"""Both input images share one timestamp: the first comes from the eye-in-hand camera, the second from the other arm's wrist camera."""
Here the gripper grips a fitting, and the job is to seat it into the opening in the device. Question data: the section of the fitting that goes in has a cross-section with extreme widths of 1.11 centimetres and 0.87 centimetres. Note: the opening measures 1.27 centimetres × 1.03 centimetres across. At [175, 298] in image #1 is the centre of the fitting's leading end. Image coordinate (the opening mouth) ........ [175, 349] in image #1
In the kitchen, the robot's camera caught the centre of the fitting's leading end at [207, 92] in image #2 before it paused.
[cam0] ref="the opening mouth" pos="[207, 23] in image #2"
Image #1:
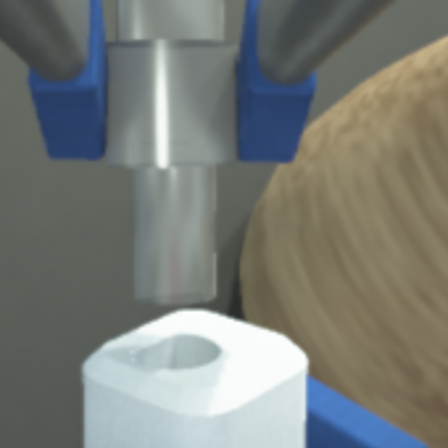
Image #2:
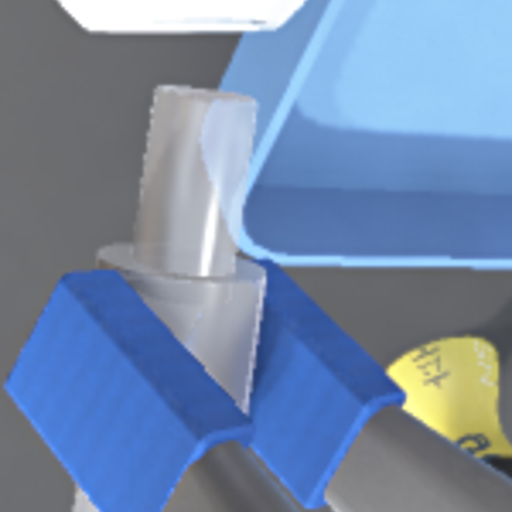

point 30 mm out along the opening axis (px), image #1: [175, 137]
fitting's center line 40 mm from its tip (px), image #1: [170, 5]
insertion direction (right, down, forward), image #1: [0.00, 0.98, 0.20]
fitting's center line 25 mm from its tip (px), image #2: [173, 325]
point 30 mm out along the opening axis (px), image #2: [208, 310]
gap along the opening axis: 7 mm
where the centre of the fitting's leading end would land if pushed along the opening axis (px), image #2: [206, 23]
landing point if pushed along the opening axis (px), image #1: [175, 349]

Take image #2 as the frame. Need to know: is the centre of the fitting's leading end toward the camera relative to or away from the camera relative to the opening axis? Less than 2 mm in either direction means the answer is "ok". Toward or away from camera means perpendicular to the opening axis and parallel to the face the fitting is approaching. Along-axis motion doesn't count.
ok

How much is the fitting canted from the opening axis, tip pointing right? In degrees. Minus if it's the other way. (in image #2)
+8

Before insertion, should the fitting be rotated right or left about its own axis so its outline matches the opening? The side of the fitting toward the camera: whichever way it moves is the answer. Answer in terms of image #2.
left

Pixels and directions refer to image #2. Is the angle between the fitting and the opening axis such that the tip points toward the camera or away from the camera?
toward

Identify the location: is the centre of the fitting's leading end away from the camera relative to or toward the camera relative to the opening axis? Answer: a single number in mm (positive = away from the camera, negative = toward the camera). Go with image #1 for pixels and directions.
0

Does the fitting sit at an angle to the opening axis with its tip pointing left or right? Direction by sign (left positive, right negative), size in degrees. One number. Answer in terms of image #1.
-1
